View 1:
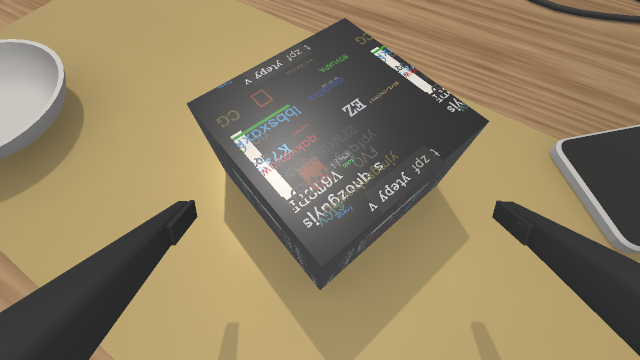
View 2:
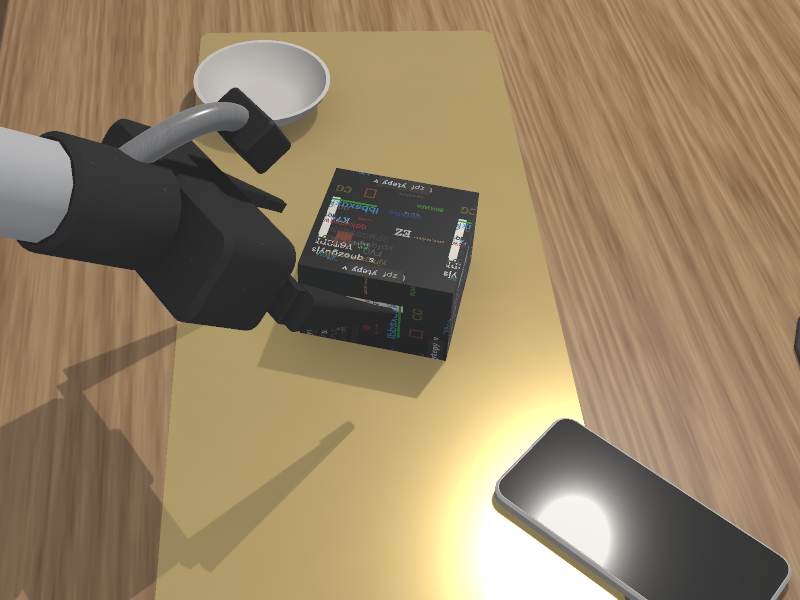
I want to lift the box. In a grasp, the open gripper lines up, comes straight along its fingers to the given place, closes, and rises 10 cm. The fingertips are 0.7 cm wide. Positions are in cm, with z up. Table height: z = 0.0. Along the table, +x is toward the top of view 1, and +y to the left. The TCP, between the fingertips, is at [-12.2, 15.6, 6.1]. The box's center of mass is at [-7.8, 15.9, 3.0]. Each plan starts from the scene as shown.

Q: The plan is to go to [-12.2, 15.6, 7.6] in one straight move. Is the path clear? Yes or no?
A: Yes

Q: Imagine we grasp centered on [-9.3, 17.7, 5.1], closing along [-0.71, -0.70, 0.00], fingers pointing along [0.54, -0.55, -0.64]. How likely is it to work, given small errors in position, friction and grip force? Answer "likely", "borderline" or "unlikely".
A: likely

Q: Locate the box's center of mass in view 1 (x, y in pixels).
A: [332, 151]

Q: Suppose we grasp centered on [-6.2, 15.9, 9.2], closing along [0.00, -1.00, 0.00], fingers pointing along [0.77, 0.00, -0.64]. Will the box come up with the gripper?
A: No.

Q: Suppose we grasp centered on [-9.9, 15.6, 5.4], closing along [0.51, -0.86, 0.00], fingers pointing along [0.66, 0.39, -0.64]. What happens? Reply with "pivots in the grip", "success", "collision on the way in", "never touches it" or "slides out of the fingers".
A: collision on the way in

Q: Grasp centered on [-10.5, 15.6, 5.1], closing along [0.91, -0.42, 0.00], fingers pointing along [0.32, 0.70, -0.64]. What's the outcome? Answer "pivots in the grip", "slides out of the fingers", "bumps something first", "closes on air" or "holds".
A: bumps something first
